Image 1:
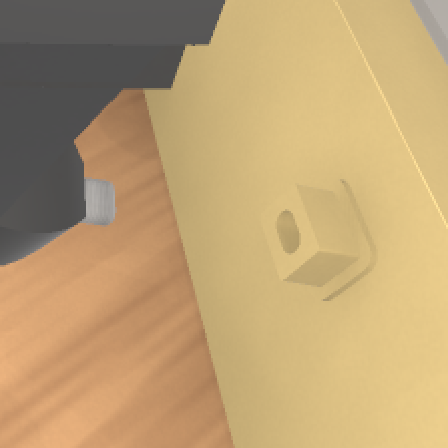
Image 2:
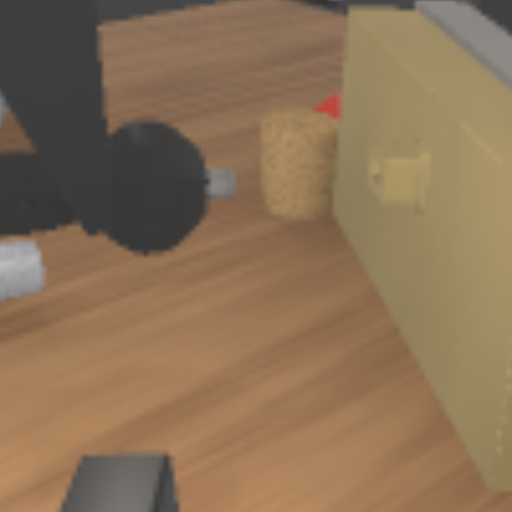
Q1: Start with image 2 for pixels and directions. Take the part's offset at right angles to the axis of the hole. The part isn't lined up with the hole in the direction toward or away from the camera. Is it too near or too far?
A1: Too far
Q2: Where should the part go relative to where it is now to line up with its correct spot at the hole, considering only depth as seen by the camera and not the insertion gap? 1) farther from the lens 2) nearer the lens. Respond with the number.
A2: 2
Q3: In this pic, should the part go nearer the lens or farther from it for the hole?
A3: Nearer
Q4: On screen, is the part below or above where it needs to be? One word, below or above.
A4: below
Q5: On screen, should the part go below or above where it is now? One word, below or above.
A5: above
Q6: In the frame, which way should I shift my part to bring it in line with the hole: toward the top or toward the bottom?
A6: top
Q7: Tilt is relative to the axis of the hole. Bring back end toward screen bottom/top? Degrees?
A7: Toward screen top, 2.0°
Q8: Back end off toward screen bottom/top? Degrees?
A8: Toward screen bottom, 2.0°
